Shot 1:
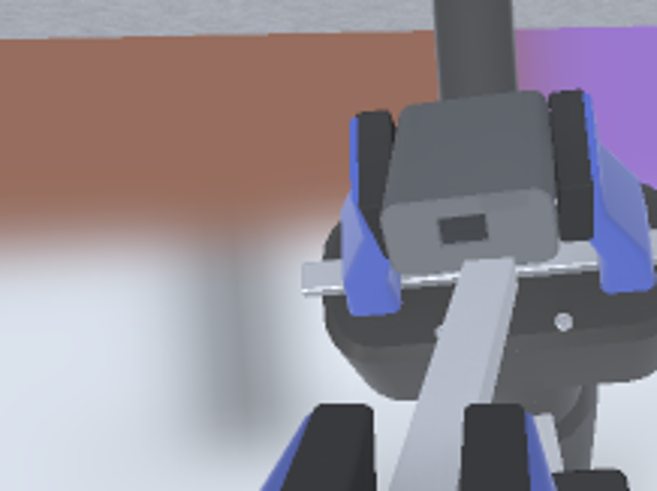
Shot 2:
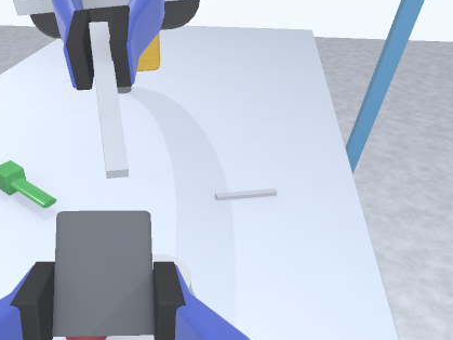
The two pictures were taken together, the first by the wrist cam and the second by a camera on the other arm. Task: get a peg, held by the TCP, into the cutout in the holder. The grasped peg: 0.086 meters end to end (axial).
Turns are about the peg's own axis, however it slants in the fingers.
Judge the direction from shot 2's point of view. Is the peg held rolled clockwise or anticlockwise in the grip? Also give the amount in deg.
clockwise, 8 degrees
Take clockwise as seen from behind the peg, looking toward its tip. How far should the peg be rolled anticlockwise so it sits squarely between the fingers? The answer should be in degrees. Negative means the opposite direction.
-8
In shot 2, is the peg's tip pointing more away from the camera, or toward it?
toward
